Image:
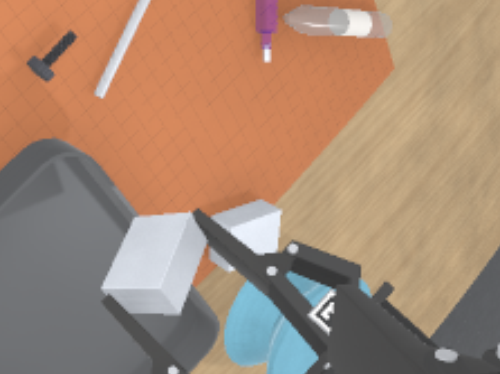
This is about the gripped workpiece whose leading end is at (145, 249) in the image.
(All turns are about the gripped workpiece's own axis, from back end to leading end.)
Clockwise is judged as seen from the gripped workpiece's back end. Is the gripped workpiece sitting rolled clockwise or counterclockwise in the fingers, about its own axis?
clockwise
